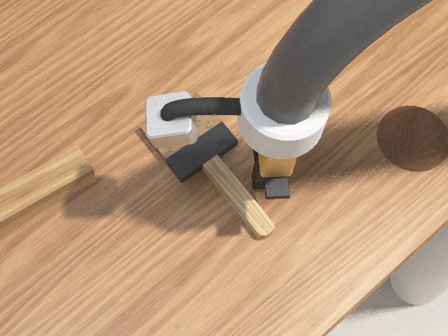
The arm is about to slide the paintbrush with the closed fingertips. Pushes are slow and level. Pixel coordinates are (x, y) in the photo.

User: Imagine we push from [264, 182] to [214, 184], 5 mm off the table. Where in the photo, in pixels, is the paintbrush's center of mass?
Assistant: [204, 154]

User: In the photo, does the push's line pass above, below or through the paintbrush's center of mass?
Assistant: Below it

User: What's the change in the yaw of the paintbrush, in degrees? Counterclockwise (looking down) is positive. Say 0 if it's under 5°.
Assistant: -25
